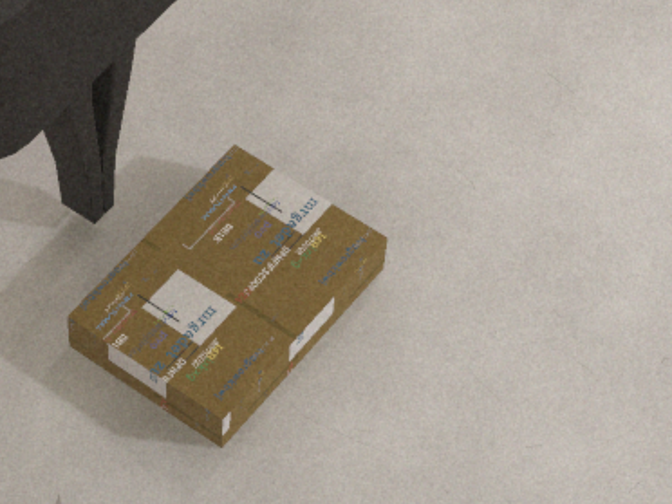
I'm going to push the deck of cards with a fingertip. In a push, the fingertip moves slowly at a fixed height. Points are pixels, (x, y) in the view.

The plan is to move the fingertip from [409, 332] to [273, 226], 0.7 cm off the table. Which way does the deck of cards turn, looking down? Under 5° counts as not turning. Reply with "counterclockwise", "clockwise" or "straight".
counterclockwise
